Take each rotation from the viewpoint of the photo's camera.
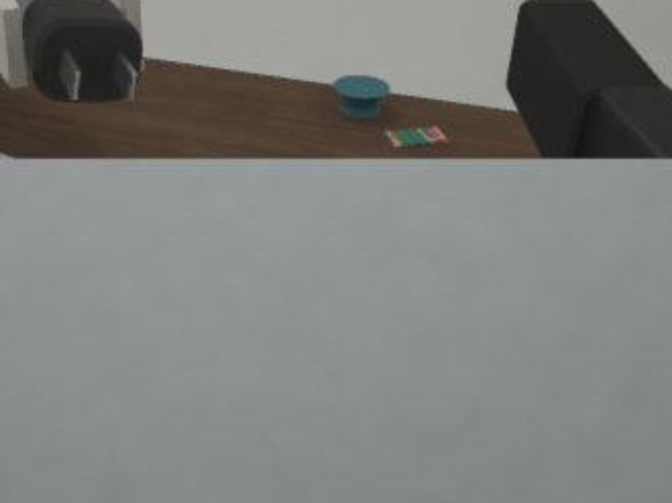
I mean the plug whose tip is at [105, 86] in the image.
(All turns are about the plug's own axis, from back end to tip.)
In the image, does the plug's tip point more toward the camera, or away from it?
toward
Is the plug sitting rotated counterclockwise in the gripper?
no
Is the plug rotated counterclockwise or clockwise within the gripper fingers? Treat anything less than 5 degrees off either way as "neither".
clockwise
